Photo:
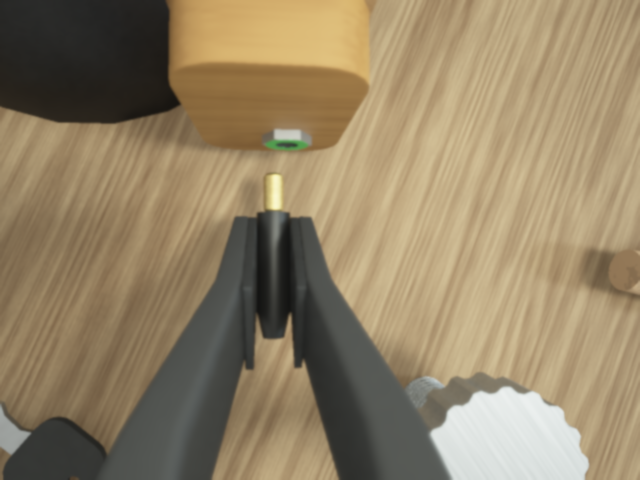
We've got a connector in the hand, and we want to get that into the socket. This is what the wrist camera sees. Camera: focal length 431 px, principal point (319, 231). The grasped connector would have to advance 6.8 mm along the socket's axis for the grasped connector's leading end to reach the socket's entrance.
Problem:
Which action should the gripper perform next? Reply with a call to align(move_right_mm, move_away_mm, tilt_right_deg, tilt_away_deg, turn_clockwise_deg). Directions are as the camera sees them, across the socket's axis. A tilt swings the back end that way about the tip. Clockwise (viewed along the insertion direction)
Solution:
align(3.7, -5.6, 0, 0, 0)

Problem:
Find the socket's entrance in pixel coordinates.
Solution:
(286, 145)

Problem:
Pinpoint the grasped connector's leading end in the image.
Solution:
(273, 173)

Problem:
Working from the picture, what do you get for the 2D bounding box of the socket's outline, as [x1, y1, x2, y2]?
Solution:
[275, 142, 298, 147]

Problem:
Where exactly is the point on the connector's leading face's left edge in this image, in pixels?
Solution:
(266, 173)

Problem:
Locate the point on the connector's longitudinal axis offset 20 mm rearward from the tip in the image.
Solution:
(273, 244)

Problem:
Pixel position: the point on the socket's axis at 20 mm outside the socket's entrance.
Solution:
(287, 219)

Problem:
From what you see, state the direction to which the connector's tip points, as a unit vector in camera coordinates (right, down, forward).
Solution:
[-0.01, -1.00, 0.05]

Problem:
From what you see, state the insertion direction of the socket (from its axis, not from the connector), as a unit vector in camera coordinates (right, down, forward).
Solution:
[-0.01, -1.00, 0.05]

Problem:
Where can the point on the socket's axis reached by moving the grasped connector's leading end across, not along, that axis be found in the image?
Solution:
(286, 170)

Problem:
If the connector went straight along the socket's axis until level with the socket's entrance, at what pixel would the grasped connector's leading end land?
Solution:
(273, 149)
